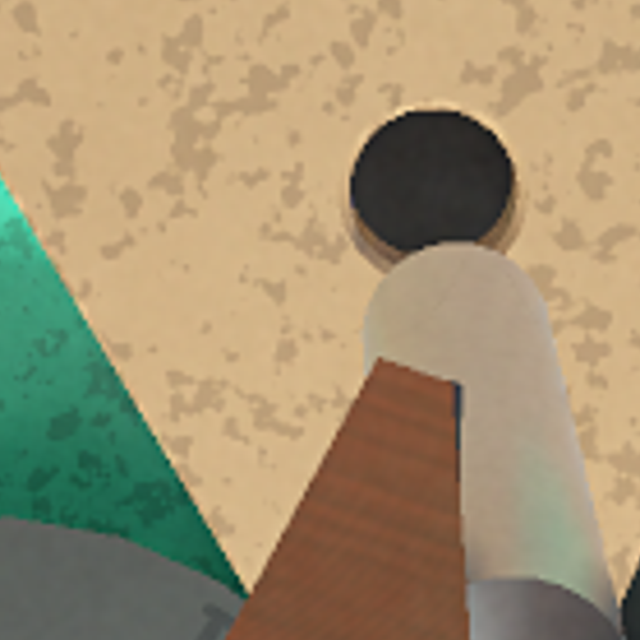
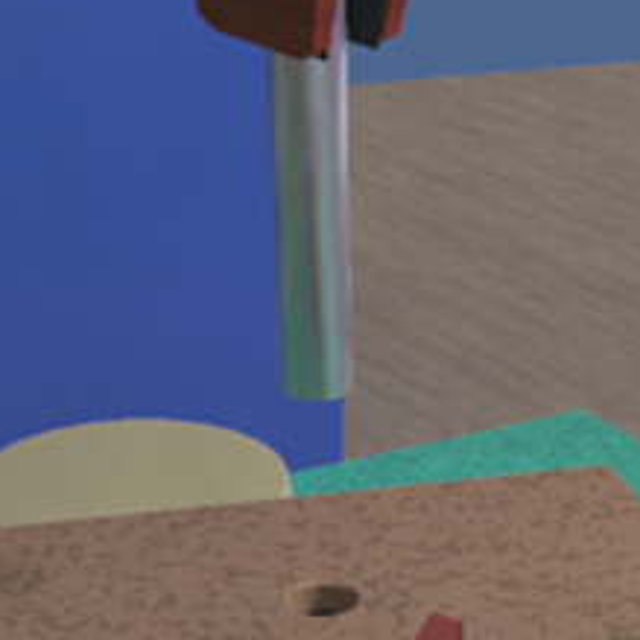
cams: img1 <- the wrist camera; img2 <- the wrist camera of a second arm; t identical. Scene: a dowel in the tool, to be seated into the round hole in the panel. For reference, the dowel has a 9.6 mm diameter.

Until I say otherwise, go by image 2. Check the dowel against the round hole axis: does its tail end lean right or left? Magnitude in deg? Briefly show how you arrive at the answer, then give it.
Tip at (315, 387)
30 mm back along its center line: (308, 151)
If it were straight, that would be at (308, 151)
The difference has a component of 0.8 px left
At about 8.28 px/mm, that's 0.8 / 8.28 = 0.1 mm
Its tail end leans asin(0.1 / 30) = 0° that way
Answer: 0°

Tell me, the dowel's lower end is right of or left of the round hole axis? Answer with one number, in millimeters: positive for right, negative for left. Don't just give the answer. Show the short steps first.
Tip at (315, 387), round hole at (321, 597)
Gap along the axis ≈ 31.6 mm
Pushed straight in, it lands at (321, 597)
Its miss has a component of 0.0 px right
Scale that way ≈ 6.98 px/mm
Offset = 0.0 / 6.98 = 0.0 mm
Answer: 0.0

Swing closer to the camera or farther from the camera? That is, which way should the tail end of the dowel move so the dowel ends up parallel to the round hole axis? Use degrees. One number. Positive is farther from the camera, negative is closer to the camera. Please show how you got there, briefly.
If it were straight, the dowel would be seen about 69° from end-on
It's seen about 69° from end-on
Its tail end leans 69 - 69 = 0°
Answer: 0
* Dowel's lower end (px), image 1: (456, 335)
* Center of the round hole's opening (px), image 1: (433, 194)
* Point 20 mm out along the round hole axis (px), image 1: (447, 279)
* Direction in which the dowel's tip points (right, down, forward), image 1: [-0.05, -0.33, 0.94]
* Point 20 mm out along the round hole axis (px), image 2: (318, 468)
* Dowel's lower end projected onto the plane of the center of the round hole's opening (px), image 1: (433, 194)

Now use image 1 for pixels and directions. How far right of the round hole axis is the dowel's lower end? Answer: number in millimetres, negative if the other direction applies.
0.0

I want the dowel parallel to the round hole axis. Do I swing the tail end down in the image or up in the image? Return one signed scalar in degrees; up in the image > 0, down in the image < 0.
0
